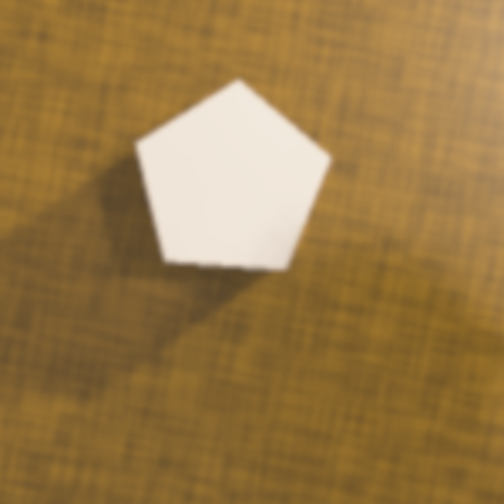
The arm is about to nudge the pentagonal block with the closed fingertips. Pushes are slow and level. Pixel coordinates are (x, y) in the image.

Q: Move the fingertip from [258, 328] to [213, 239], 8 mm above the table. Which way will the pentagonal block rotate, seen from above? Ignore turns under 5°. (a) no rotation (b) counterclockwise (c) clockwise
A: c
